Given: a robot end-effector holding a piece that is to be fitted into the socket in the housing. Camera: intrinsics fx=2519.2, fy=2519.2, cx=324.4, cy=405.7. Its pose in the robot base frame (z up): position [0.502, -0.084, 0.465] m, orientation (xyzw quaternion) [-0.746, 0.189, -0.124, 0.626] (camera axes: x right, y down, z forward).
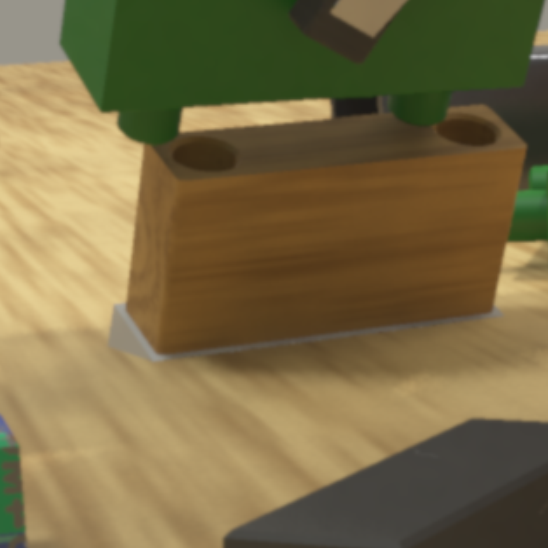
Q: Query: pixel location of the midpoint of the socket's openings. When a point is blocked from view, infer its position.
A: (339, 141)
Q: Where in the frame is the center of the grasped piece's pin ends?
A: (285, 121)
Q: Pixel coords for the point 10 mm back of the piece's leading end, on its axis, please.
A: (297, 56)
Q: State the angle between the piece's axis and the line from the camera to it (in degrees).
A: 60
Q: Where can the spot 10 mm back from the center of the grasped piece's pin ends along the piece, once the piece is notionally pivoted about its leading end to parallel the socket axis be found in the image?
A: (294, 53)
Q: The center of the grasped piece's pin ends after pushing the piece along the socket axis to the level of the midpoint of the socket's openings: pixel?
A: (283, 133)
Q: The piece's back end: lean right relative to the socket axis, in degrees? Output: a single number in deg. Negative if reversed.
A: 2
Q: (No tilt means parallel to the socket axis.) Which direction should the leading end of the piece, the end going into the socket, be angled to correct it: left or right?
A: right
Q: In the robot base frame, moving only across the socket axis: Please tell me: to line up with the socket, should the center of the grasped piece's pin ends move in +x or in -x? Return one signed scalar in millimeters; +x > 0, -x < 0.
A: 7
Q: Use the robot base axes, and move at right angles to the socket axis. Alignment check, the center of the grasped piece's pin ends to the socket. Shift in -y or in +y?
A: -y
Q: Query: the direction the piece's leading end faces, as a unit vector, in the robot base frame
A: [0.00, 0.49, -0.87]
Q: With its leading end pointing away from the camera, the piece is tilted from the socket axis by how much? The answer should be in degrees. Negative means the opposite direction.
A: 4
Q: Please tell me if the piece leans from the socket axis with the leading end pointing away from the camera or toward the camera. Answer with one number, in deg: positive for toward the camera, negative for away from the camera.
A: -4
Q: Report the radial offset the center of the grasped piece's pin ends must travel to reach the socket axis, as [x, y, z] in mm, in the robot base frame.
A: [6.7, -3.1, -1.5]
